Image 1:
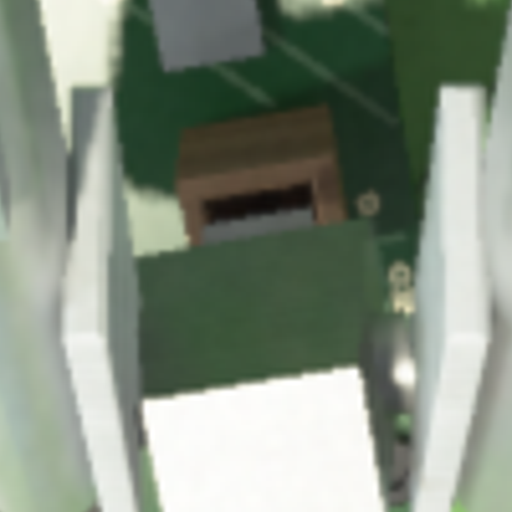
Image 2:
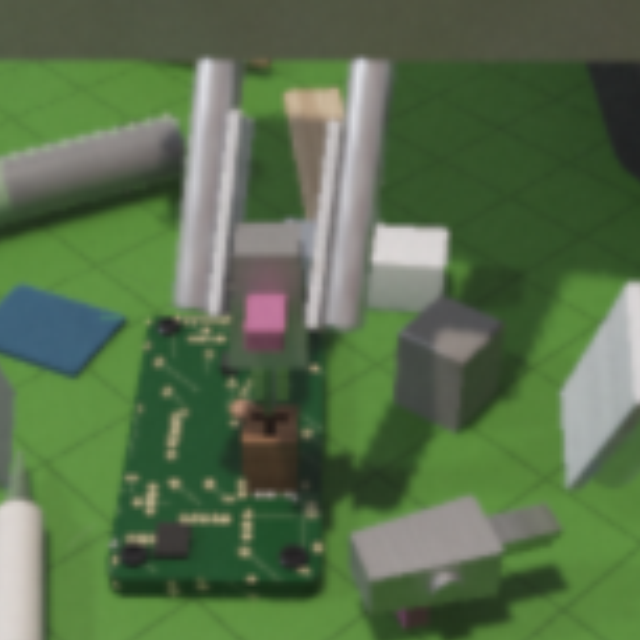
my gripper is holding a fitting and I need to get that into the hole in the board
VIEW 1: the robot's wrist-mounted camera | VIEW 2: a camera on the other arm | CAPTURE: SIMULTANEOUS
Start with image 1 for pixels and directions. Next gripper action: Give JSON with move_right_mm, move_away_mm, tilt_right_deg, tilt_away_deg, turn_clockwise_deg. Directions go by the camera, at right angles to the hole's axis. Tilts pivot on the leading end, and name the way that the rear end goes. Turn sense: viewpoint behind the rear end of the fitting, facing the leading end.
{"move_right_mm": 0.0, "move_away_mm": 0.0, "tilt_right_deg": 0, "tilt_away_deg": 0, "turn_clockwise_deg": 0}
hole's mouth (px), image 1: (267, 244)
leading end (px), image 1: (266, 266)
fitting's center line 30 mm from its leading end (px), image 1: (265, 410)
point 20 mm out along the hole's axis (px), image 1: (266, 330)
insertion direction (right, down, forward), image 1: [0.00, -0.33, 0.94]
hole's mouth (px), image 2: (270, 423)
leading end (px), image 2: (270, 402)
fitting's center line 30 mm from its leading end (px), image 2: (268, 282)
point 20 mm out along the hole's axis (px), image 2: (269, 348)
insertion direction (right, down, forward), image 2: [0.01, 0.73, 0.68]
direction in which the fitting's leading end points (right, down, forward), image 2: [0.00, 0.73, 0.68]
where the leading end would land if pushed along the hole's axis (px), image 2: (270, 423)
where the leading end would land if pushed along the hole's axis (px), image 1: (266, 243)
